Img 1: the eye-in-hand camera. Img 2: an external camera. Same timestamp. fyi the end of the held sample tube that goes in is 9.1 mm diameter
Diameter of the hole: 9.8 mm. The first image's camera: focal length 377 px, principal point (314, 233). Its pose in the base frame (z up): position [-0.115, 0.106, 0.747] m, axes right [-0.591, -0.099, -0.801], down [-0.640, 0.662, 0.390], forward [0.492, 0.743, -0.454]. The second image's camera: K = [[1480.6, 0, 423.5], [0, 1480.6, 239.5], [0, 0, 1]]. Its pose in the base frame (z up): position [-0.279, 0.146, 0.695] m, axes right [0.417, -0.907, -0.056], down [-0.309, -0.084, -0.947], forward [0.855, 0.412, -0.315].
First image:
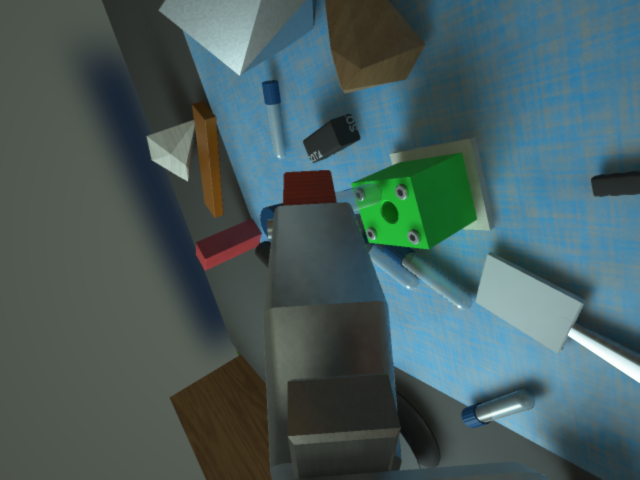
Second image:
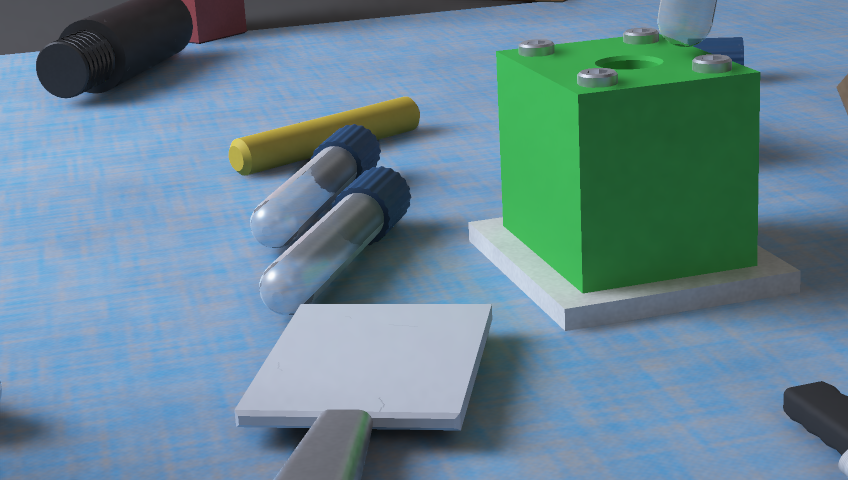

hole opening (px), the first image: (389, 212)
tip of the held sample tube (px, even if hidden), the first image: (378, 192)
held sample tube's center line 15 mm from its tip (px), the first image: (353, 199)
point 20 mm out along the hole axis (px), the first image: (354, 230)
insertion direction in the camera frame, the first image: [0.80, -0.39, 0.45]
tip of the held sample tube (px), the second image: (680, 45)
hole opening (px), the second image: (628, 62)
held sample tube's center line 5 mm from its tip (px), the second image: (685, 16)
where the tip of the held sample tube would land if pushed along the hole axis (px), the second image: (680, 54)
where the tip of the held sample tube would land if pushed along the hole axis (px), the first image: (381, 190)
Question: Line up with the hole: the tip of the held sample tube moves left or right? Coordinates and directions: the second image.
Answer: left
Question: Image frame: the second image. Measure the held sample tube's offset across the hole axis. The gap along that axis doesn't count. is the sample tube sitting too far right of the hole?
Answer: yes
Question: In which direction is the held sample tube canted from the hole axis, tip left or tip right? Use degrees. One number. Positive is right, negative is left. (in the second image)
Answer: -11
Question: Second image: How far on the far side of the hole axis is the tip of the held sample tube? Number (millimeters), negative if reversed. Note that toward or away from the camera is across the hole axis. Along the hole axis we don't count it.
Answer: 5.2
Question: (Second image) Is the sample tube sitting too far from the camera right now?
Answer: Yes
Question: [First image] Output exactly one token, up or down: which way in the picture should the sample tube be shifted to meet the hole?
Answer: down
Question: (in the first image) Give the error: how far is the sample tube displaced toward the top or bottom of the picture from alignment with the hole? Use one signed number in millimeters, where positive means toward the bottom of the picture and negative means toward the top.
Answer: -9.8 mm
